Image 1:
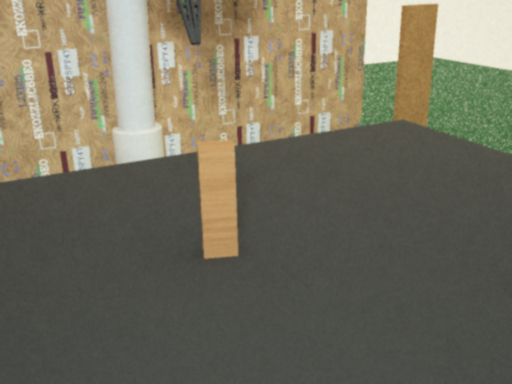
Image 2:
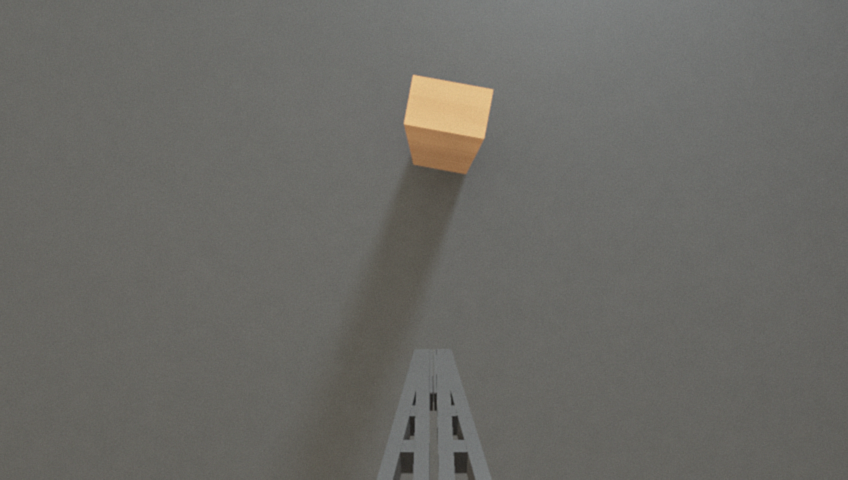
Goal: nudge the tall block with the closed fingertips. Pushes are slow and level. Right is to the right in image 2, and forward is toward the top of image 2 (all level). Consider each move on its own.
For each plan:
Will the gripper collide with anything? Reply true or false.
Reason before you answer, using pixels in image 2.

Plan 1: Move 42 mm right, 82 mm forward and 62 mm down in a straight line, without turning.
Path of the gripper's tip: [432, 358] to [539, 115]
Height above the table: 209 mm to 147 mm
Nothing is in the way.
Answer: false

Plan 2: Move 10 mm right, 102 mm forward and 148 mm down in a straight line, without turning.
Path of the gripper's tip: [432, 358] to [449, 116]
Height above the table: 209 mm to 61 mm
After 136 mm, a finger hits the tall block at [457, 143].
Answer: true

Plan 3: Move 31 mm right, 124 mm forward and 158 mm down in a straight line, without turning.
Path of the gripper's tip: [432, 358] to [486, 82]
Height above the table: 209 mm to 51 mm
After 124 mm, a finger hits the tall block at [482, 141].
Answer: true

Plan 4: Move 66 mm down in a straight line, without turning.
Path of the gripper's tip: [432, 358] to [432, 321]
Height above the table: 209 mm to 143 mm
Nothing is in the way.
Answer: false
